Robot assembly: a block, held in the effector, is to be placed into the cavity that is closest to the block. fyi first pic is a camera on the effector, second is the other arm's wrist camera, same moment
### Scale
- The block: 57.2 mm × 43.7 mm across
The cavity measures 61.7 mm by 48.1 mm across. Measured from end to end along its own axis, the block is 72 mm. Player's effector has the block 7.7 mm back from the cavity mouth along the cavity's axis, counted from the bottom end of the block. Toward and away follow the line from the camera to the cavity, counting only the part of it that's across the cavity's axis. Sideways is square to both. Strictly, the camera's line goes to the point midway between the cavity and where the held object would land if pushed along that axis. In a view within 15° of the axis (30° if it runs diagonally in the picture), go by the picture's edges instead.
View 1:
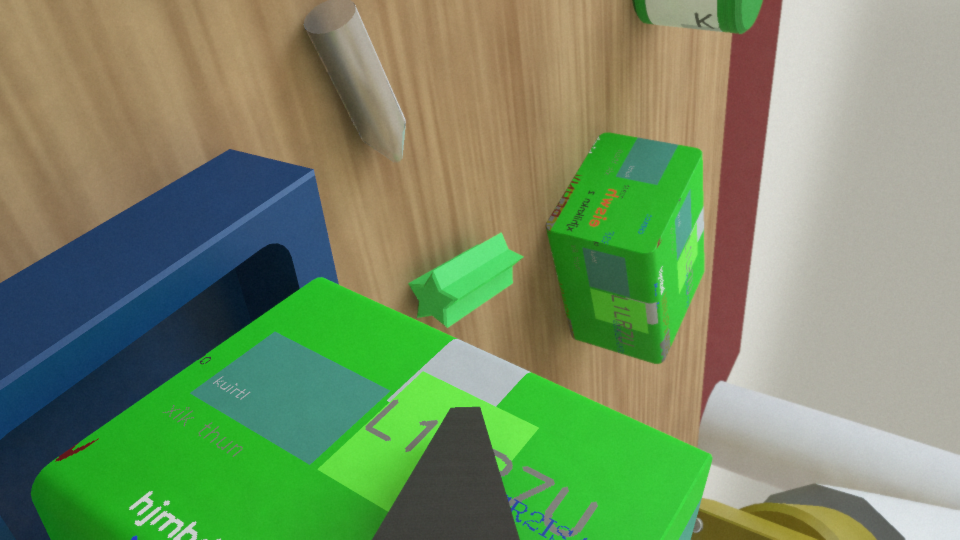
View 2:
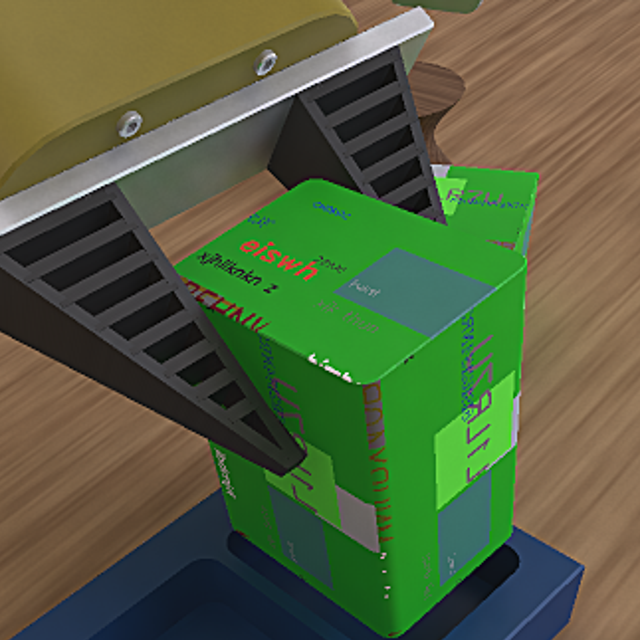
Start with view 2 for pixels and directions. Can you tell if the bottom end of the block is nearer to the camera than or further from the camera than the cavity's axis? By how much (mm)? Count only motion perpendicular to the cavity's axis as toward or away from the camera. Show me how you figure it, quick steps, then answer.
View 2: leading end at (366, 527), cavity at (369, 550)
View 1: leading end at (222, 454), cavity at (195, 434)
Let g be the gap along the axis, d the offset away from view 2's camera, and s the offset to the right in view 2
s ≈ -0.8 mm
In view 2 it looks 5.6 mm out along the axis: 0.68 g + 0.74 d = 5.6
In view 1 it looks 5.5 mm out along the axis: 0.75 g - 0.64 d - 0.13 s = 5.5
Solving: g = 7.7 mm, d = 0.5 mm
So: 0.5 mm further

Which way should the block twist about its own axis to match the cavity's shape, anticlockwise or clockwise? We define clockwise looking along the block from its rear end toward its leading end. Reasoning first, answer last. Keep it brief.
Across its leading end, its midline runs from (303, 580) to (426, 477)
Matched to the cavity, that would run from (305, 582) to (423, 475)
So it's rolled about 2° clockwise
So: anticlockwise

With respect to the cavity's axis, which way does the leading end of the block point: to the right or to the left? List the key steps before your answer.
Leading end at (366, 527)
50 mm back along its center line: (347, 363)
If it were straight, that would be at (370, 358)
The difference has a component of 23.3 px to the left
At about 4.9 px/mm, that's 23.3 / 4.9 = 4.8 mm
Its rear end leans asin(4.8 / 50) = 6° that way, so its leading end points to the right
So: right

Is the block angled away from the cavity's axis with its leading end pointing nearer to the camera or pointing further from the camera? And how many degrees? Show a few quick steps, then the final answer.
Leading end at (366, 527)
50 mm back along its center line: (347, 363)
If it were straight, that would be at (370, 358)
The difference has a component of 4.3 px nearer to the camera
At about 2.98 px/mm, that's 4.3 / 2.98 = 1.4 mm
Its rear end leans asin(1.4 / 50) = 2° that way, so its leading end points further from the camera
So: 2° further

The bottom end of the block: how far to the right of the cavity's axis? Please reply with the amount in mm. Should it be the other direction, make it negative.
-0.8

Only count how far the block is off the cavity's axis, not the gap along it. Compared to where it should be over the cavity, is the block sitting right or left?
left
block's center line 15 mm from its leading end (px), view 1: (286, 495)
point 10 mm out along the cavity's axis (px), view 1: (236, 454)
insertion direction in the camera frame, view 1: [-0.86, -0.24, 0.45]
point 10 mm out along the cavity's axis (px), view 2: (370, 522)
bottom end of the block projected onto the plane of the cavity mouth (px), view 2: (366, 548)
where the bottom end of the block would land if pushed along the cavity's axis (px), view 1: (190, 439)
